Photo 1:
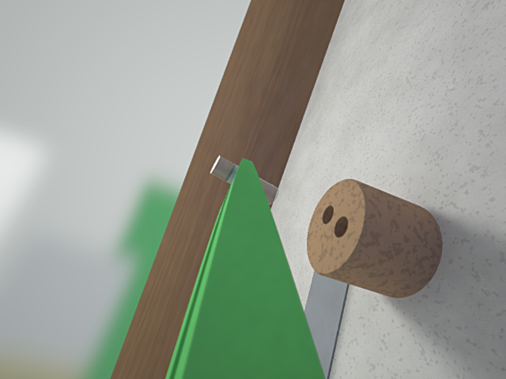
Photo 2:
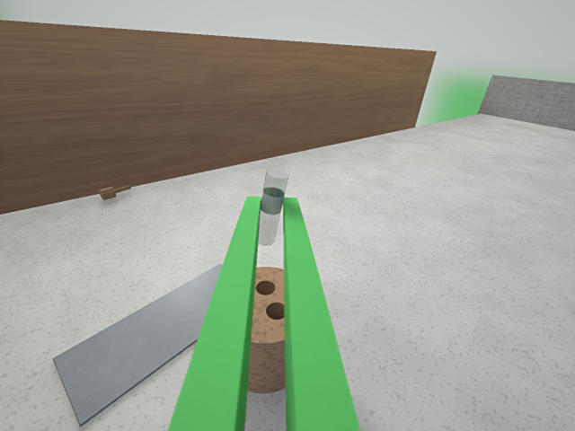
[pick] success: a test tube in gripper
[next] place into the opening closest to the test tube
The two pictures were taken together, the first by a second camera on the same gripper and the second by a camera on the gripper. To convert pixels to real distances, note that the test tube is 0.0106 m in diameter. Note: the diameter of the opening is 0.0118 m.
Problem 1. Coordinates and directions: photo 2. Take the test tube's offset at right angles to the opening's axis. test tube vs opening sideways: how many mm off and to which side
1 mm, left
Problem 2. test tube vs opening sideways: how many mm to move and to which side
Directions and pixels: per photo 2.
1 mm, right
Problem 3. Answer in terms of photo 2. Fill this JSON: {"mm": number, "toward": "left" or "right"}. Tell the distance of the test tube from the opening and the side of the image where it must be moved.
{"mm": 1, "toward": "right"}
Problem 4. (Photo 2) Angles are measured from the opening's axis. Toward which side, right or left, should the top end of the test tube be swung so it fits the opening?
left
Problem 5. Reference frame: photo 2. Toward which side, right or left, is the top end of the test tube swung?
right
